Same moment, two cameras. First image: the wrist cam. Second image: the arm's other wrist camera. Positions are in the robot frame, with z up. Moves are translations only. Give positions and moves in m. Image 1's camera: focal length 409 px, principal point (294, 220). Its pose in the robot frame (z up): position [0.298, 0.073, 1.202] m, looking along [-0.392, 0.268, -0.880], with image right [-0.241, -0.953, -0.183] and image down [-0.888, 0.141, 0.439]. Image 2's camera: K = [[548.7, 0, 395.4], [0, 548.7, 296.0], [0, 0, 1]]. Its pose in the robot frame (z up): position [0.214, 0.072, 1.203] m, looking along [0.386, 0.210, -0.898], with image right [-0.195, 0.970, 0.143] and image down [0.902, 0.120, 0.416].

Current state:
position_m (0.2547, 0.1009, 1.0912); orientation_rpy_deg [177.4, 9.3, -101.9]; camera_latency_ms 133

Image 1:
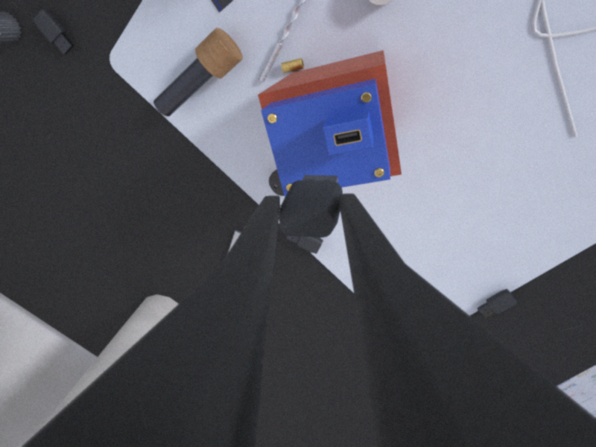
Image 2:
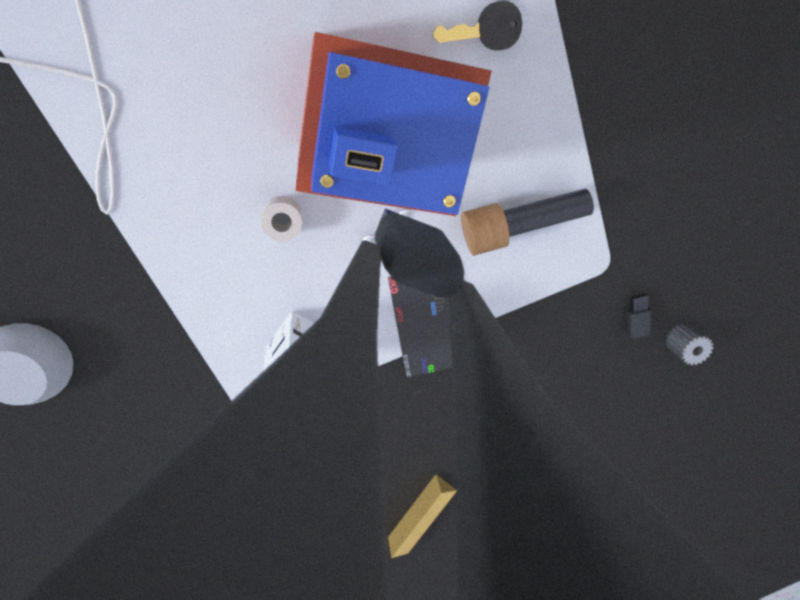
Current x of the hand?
0.2547

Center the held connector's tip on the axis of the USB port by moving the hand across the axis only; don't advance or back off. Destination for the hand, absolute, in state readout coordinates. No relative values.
(0.2520, 0.0965, 1.0912)
